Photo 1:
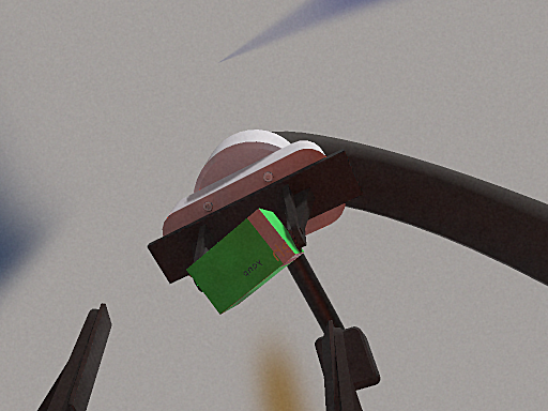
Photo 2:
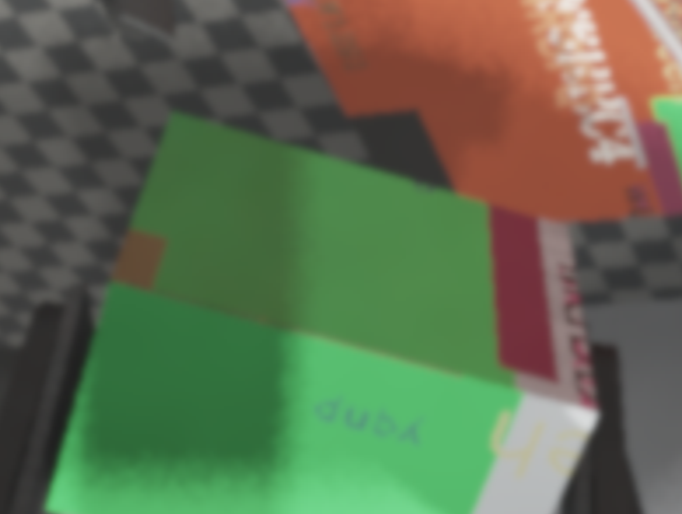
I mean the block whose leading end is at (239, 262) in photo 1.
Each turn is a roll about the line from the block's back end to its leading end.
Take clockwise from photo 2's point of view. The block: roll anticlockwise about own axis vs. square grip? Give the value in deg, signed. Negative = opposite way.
-14
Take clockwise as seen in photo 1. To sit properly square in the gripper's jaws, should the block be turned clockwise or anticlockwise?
clockwise
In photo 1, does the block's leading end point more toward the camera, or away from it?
toward
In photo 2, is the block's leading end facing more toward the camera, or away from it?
away
